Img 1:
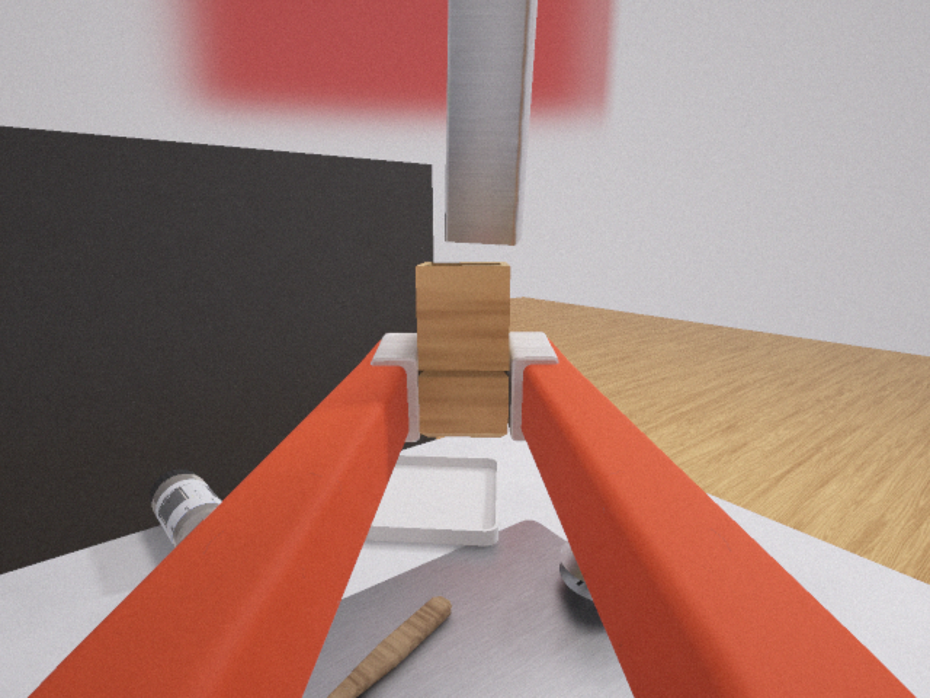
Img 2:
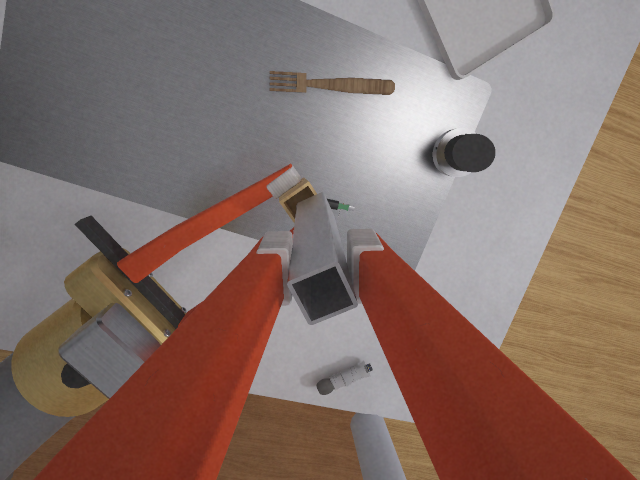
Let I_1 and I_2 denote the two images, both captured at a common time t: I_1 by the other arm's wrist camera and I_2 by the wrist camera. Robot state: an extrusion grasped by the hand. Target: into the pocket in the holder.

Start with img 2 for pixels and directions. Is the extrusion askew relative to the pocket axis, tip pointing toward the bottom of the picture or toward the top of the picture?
Up
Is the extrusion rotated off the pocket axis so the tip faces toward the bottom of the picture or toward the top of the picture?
Up
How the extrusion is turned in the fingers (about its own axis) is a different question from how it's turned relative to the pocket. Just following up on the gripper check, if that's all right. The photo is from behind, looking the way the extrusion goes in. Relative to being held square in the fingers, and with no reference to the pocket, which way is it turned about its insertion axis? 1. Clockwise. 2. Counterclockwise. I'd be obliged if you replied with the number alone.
2
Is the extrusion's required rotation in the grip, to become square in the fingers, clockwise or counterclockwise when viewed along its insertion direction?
Clockwise
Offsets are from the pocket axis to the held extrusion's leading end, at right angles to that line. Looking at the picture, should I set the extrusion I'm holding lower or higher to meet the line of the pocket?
higher
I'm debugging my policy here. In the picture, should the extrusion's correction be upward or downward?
Upward
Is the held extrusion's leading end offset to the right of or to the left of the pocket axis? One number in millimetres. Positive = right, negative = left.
+6
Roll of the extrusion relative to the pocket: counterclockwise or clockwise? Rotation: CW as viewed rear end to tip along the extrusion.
Clockwise
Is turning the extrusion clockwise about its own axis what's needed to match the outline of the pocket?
No
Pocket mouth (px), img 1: [464, 263]
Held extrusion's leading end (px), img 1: [484, 239]
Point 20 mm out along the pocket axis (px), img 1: [464, 164]
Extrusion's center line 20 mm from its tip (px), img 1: [489, 139]
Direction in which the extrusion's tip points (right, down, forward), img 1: [-0.03, 0.94, 0.34]
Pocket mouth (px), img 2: [304, 206]
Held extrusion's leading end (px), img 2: [315, 210]
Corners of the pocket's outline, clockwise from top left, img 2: [283, 202], [308, 185], [324, 210], [300, 226]
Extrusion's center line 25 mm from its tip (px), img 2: [317, 225]
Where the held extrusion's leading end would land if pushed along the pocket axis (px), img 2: [314, 209]
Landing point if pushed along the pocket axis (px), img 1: [484, 263]
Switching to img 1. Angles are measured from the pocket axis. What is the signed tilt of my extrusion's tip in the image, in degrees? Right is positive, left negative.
-2.0°
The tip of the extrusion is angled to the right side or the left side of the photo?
It is angled to the left side.
